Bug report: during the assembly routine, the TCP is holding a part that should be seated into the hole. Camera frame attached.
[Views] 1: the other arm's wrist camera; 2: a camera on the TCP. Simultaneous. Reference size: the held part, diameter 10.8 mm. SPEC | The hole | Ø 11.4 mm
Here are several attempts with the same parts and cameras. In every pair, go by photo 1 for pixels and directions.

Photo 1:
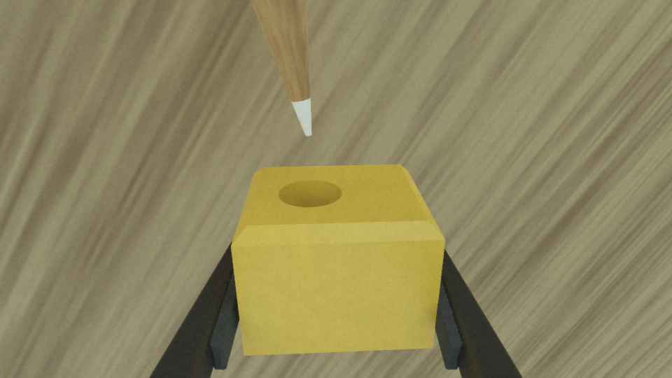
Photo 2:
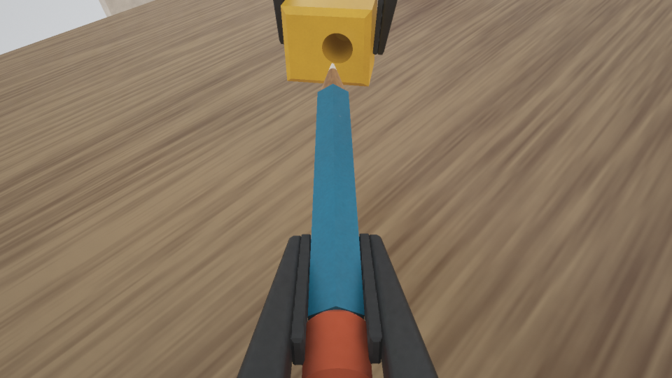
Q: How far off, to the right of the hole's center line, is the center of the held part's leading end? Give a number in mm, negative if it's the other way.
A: 0.0
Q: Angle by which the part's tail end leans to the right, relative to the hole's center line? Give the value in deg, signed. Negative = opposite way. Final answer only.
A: -10
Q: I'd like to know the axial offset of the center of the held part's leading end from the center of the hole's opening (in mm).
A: 10.1 mm

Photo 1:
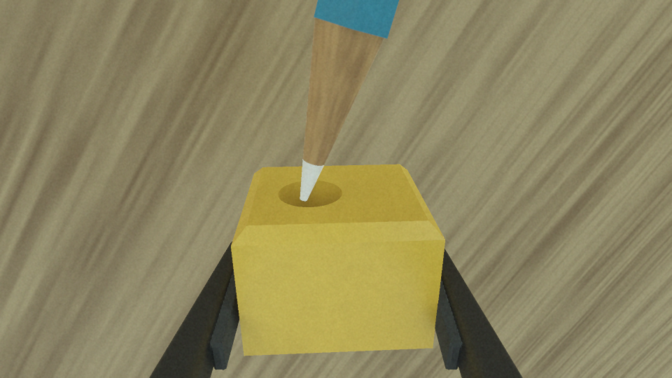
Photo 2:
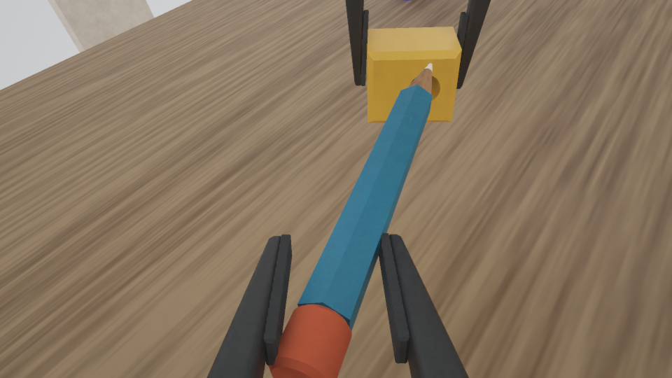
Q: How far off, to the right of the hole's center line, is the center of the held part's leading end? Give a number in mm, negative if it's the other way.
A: -1.1
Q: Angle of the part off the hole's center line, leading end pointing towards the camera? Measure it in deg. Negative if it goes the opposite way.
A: 0
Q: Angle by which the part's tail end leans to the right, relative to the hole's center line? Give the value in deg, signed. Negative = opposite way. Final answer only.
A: +16
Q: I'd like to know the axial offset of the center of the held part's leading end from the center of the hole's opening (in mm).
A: 4.2 mm

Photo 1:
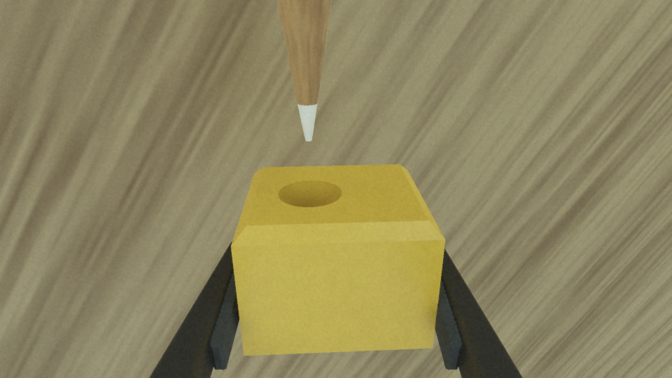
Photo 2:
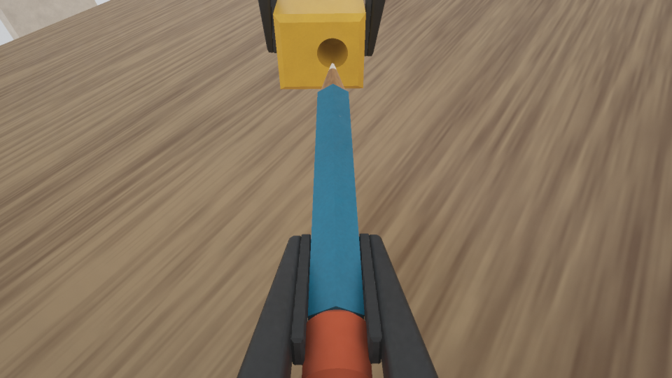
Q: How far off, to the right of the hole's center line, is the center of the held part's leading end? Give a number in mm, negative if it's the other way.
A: 0.0
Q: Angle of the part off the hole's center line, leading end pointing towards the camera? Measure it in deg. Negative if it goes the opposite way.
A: 0
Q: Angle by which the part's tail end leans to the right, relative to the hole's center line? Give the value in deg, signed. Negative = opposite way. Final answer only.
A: 0
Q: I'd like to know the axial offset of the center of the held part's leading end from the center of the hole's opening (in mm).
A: 9.7 mm

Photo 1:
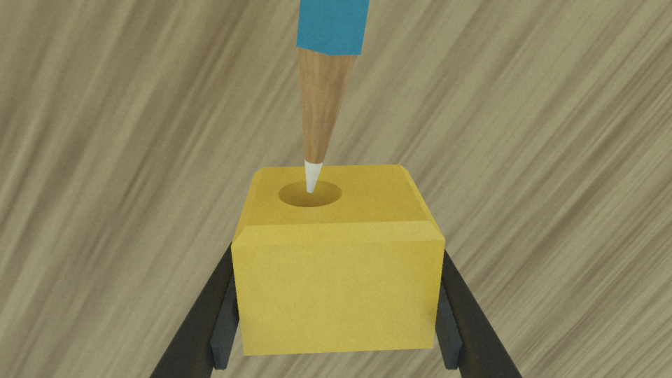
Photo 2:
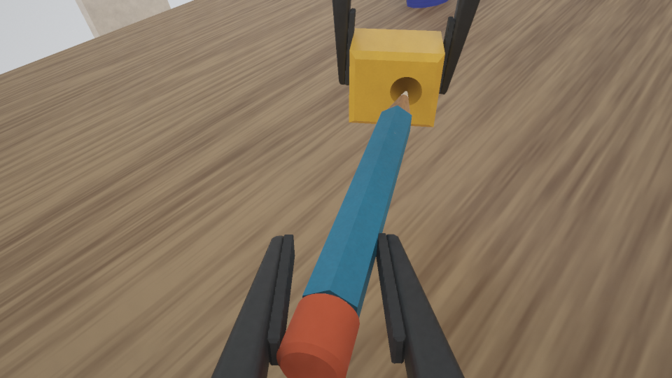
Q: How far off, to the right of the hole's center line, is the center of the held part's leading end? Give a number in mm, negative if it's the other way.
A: 0.0
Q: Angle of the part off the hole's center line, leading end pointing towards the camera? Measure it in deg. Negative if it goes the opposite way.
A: -6
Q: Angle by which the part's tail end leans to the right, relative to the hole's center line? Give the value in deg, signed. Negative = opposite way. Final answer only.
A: +8
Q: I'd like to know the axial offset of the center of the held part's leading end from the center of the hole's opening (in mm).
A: 0.2 mm

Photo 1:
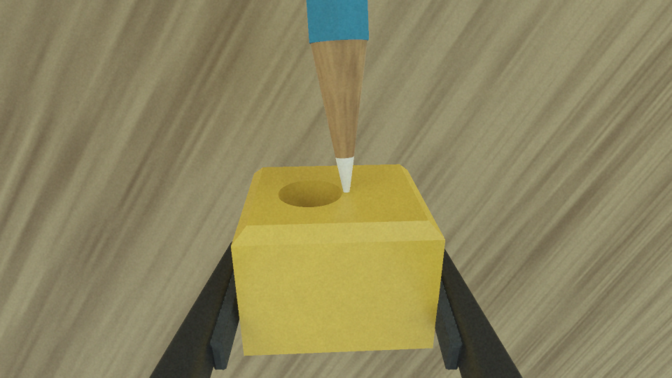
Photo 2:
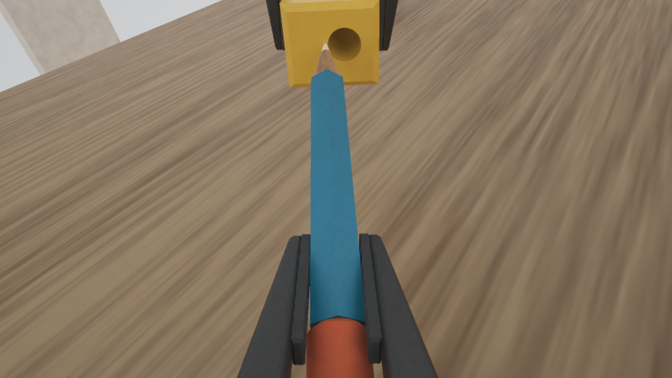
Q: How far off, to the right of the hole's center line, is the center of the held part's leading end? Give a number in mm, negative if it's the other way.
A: +6.4
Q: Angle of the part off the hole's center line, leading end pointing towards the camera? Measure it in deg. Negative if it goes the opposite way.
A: +10
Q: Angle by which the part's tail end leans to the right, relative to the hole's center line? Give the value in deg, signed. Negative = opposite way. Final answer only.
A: -3
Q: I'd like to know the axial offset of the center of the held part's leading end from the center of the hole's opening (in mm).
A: 0.2 mm

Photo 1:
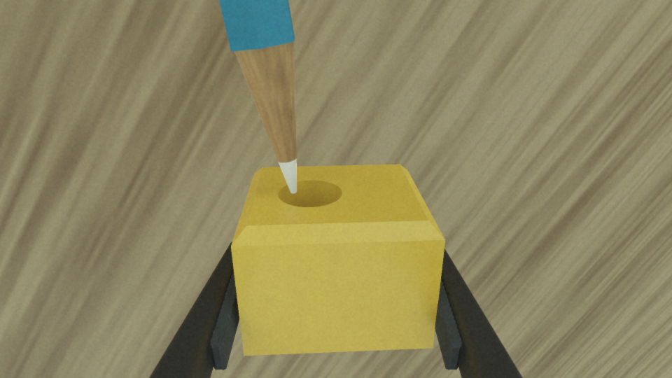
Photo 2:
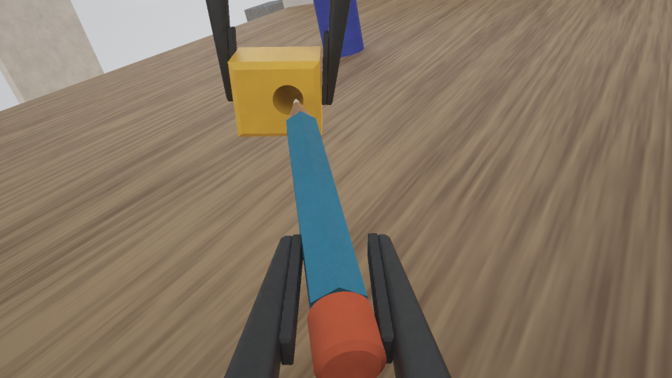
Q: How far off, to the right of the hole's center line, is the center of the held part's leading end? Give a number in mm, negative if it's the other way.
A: -2.9
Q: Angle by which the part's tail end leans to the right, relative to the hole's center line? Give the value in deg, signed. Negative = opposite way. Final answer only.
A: -8
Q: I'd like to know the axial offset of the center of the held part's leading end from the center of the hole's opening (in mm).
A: 0.2 mm
